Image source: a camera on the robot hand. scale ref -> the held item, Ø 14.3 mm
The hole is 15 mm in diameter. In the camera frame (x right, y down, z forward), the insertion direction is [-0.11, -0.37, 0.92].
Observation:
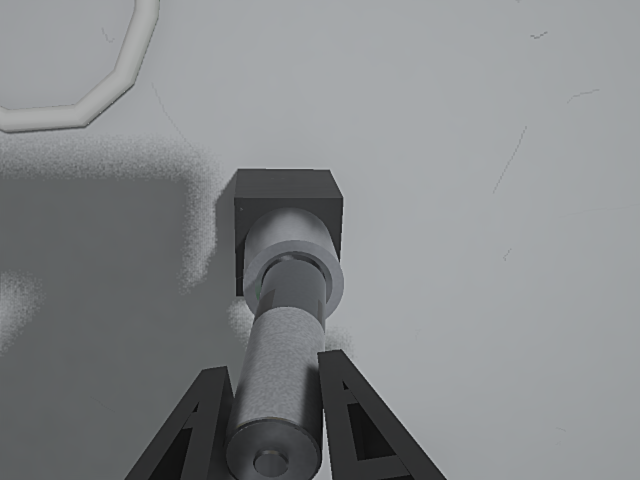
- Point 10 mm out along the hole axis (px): [297, 308]
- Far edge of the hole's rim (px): [298, 315]
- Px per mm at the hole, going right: 4.3
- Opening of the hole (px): [294, 286]
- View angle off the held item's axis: 29°
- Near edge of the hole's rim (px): [289, 257]
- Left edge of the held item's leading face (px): [263, 289]
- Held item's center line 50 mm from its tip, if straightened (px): [317, 449]
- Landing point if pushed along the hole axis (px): [293, 281]
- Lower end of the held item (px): [294, 287]
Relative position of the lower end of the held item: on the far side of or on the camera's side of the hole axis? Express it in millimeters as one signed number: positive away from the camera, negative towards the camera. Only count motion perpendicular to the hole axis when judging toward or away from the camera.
-1.4
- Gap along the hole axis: 2.9 mm
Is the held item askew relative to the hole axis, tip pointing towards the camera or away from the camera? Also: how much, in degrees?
Towards, 1°
